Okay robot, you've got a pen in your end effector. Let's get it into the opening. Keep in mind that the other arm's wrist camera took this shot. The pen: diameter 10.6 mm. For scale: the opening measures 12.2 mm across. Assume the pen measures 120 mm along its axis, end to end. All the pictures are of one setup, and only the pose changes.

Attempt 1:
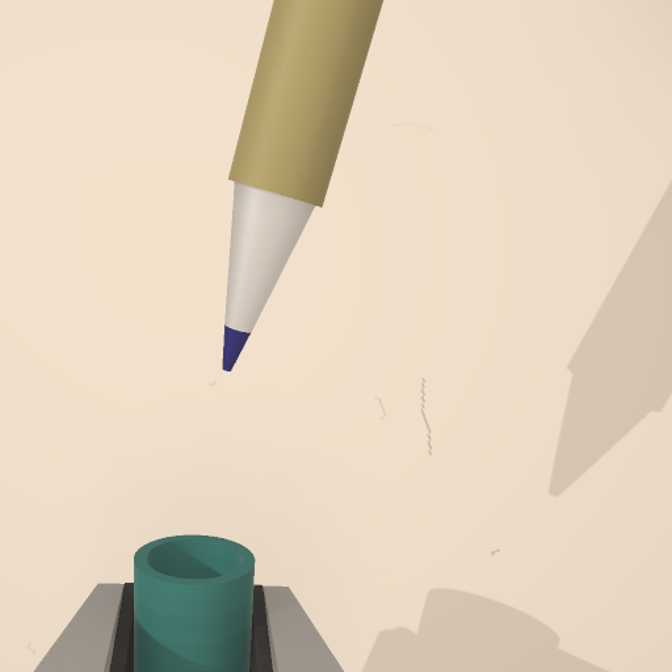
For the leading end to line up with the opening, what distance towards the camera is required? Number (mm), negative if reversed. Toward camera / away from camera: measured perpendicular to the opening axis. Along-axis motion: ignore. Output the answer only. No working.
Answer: -1.0
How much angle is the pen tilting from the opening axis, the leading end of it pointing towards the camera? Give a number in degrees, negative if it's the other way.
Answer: -2

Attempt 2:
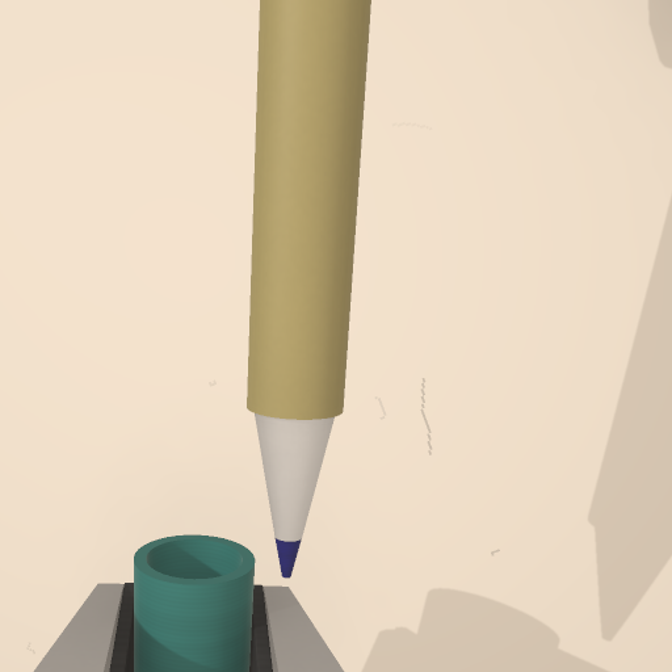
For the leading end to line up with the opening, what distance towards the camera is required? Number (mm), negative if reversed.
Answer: -7.3
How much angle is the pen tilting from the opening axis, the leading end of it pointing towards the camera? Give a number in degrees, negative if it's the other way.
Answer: +1

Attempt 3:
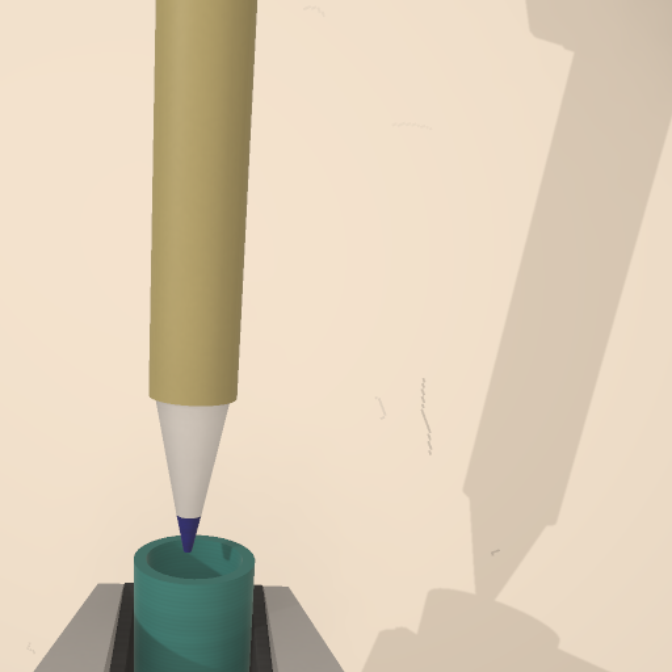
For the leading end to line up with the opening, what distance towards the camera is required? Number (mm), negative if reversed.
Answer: +1.2
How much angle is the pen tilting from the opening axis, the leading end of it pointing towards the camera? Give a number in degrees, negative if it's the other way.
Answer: +1

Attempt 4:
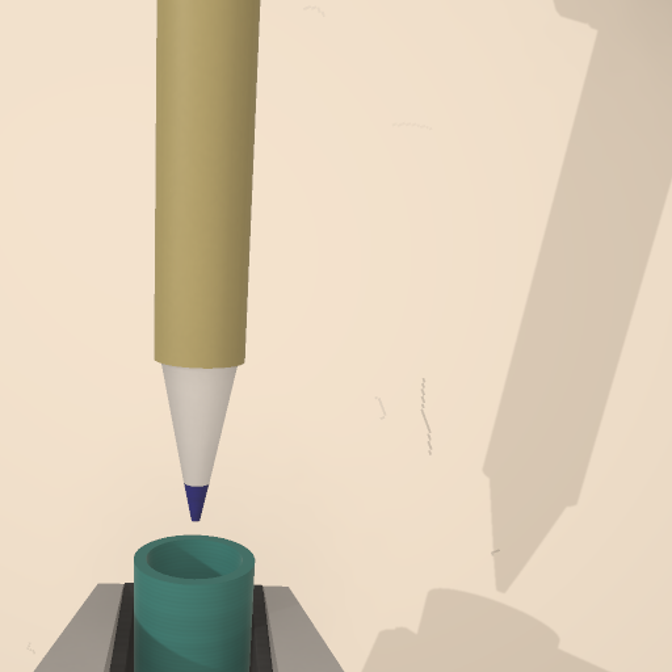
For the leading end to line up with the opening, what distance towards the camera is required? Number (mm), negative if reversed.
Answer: 0.0
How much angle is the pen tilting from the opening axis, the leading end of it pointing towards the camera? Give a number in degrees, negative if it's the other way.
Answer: 0

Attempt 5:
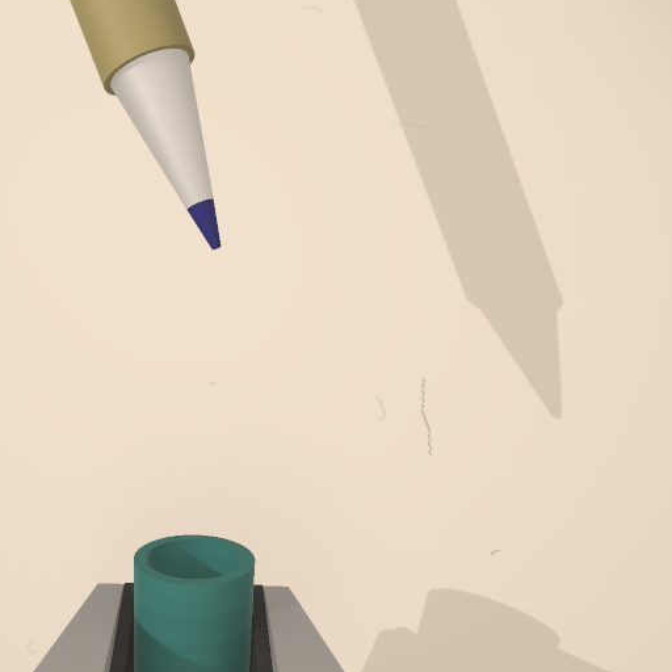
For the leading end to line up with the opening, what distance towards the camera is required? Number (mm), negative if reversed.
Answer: 0.0
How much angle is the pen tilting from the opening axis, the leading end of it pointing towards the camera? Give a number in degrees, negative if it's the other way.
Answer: +12

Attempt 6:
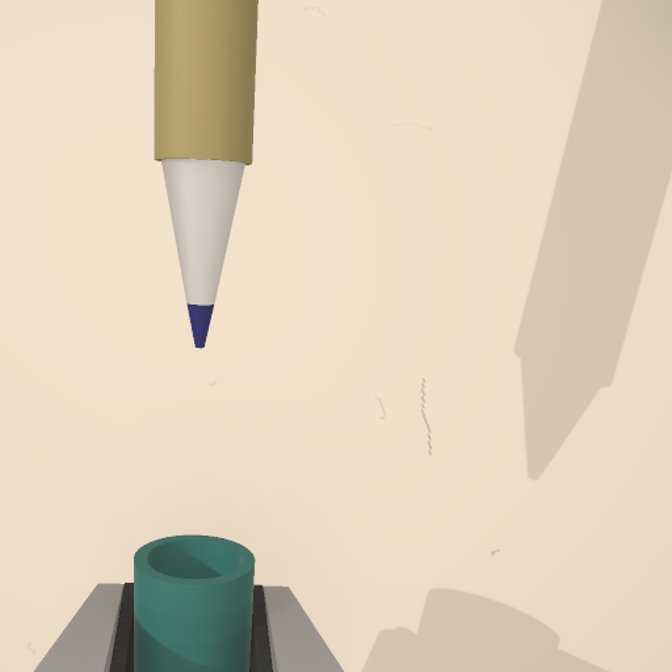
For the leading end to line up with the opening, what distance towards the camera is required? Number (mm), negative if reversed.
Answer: -0.1
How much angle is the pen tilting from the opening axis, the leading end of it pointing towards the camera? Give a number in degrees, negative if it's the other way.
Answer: 0

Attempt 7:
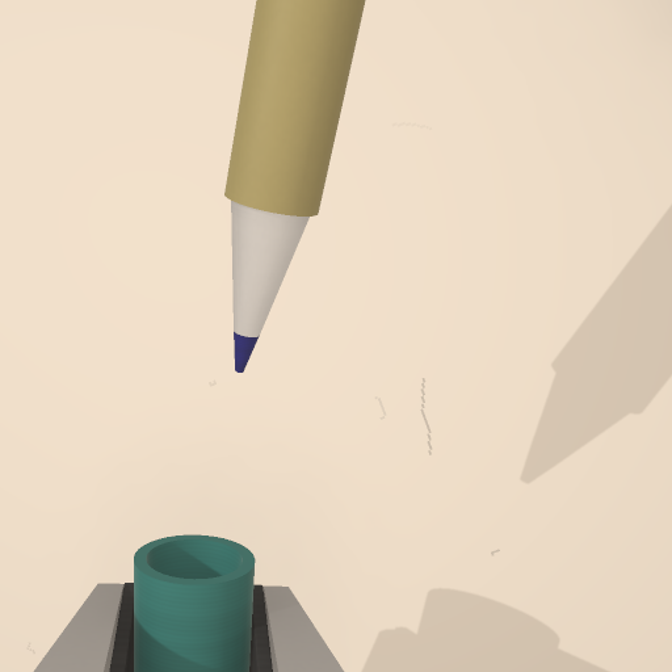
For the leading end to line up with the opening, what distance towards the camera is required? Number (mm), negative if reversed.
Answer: +4.0
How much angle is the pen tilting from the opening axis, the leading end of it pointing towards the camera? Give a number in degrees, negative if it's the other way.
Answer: -11

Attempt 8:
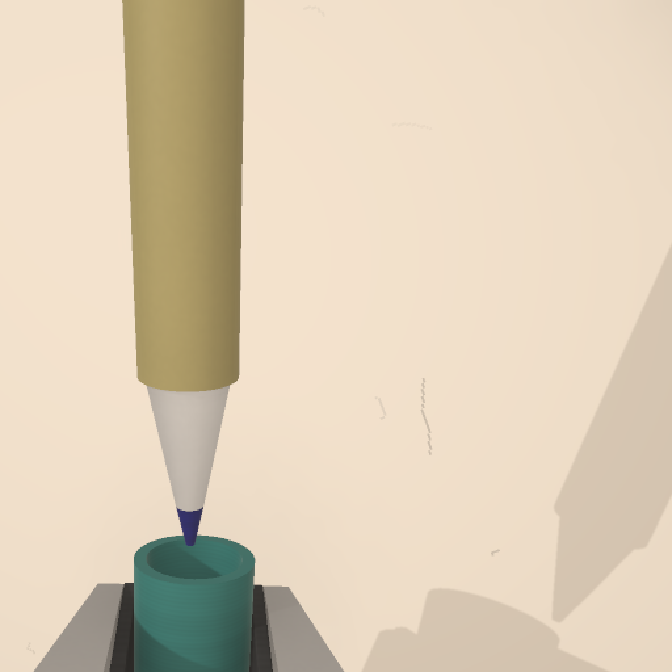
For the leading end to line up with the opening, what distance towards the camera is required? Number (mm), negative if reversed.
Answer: -8.2
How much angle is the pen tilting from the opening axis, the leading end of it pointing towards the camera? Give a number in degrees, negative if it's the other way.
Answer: -7
